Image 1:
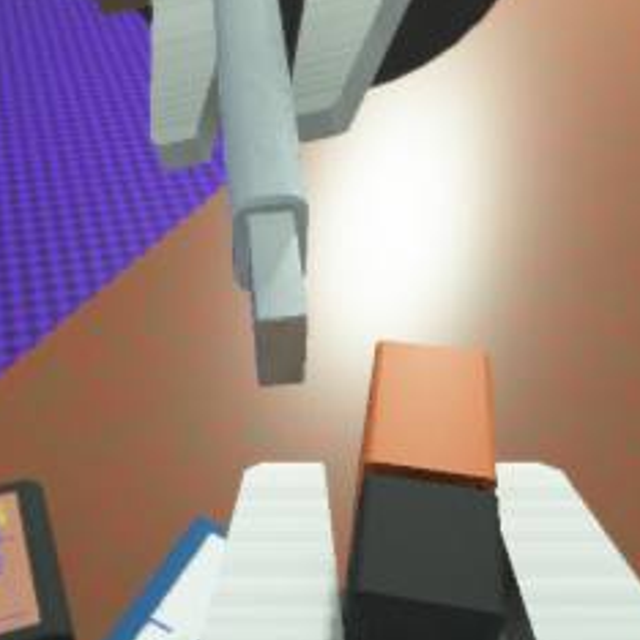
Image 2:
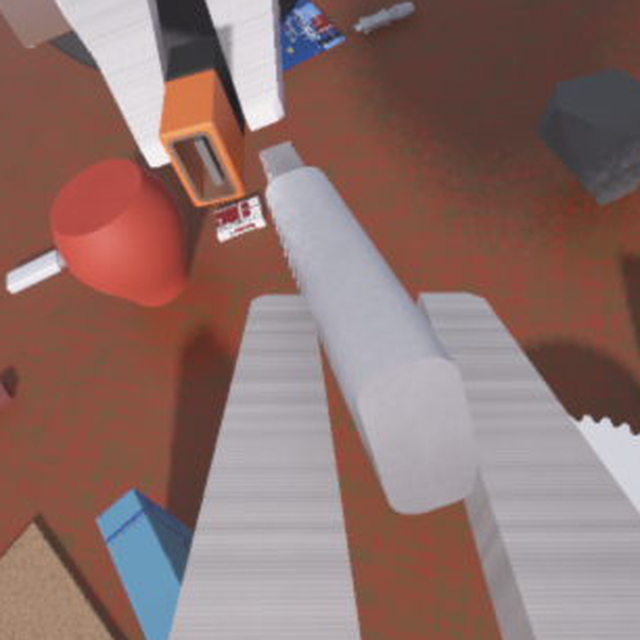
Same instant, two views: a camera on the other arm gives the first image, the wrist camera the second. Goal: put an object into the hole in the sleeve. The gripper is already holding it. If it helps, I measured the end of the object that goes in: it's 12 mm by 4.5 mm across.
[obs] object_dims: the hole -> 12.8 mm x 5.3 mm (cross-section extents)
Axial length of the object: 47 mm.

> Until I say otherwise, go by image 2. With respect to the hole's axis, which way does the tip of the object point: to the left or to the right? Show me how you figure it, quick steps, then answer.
Tip at (285, 183)
30 mm back along its center line: (350, 305)
If it were straight, that would be at (301, 384)
The difference has a component of 42.5 px to the right
At about 9.91 px/mm, that's 42.5 / 9.91 = 4.3 mm
Its rear end leans asin(4.3 / 30) = 8° that way, so its tip points to the left
Answer: left
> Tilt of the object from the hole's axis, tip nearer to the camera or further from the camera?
further
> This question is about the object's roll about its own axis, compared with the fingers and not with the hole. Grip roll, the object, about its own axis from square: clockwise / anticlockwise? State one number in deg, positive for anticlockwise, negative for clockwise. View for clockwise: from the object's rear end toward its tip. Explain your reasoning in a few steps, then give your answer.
Across its tip, its midline runs from (270, 188) to (301, 178)
Square in the fingers, that would run from (269, 184) to (301, 182)
So it's rolled about 18° anticlockwise
Answer: 18
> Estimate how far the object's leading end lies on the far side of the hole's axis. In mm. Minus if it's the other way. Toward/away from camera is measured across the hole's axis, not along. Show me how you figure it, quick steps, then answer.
Image 2: tip at (285, 183), hole at (203, 168)
Image 1: tip at (281, 354), hole at (418, 416)
Let g be the gap along the axis, d the offset away from image 2's camera, and s the offset to the right in image 2
s ≈ 11.9 mm
In image 2 it looks 1.5 mm out along the axis: 0.7 g + 0.71 d - 0.06 s = 1.5
In image 1 it looks 4.9 mm out along the axis: 0.7 g - 0.71 d - 0.13 s = 4.9
Solving: g = 6.2 mm, d = -3.0 mm
Answer: -3.0
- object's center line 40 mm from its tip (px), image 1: (249, 62)
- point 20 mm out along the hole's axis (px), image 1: (422, 278)
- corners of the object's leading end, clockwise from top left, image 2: (258, 151), (289, 140), (312, 213), (282, 224)
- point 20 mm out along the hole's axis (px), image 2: (197, 277)
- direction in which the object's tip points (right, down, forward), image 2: [-0.12, -0.39, 0.91]
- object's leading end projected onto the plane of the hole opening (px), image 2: (283, 153)
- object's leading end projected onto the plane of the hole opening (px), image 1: (270, 402)
